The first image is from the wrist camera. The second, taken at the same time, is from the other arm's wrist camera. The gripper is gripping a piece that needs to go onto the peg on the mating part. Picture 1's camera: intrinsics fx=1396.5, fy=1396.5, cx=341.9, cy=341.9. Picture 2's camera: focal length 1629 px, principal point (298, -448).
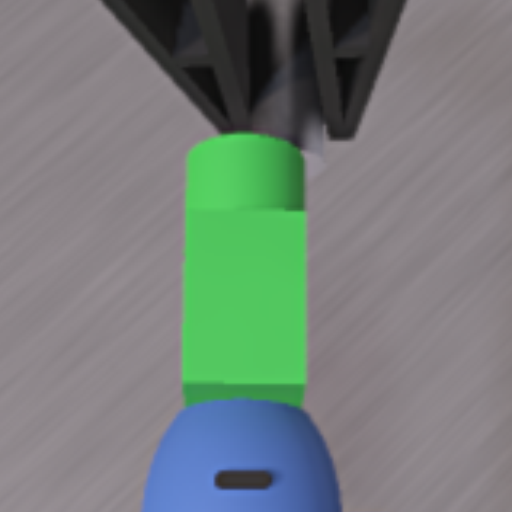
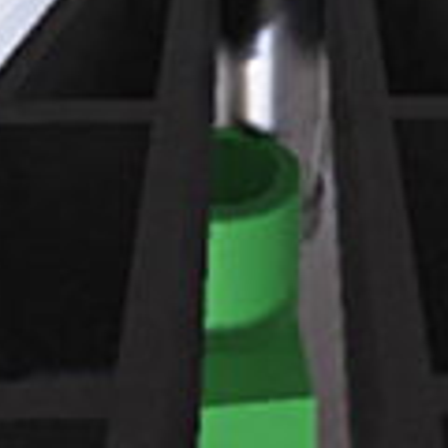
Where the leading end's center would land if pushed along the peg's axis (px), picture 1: (246, 145)
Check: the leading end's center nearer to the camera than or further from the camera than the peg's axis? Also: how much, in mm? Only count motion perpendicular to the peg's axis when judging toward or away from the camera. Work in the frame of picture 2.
Nearer, 6.7 mm
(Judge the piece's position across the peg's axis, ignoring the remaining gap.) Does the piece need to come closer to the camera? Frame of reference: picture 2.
No.
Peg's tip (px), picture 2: (271, 109)
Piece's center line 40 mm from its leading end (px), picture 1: (243, 466)
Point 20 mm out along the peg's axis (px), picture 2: (272, 290)
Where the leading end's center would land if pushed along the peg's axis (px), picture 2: (220, 152)
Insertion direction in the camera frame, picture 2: [0.00, -0.97, -0.24]
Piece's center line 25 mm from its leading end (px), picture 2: (219, 408)
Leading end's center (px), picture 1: (246, 159)
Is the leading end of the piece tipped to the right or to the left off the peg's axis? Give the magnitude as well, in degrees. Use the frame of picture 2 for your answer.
Right, 1°
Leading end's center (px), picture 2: (221, 170)
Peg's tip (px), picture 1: (287, 165)
